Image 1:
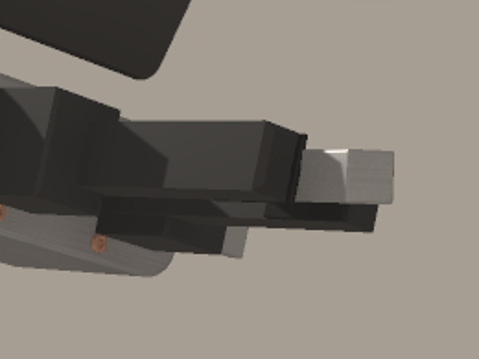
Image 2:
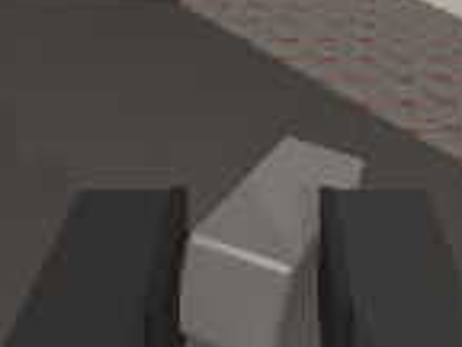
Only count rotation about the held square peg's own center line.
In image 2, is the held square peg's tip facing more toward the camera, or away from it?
Away

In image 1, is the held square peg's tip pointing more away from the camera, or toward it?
Toward

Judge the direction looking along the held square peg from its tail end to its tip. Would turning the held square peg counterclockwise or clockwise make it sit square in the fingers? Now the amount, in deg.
13 deg counterclockwise
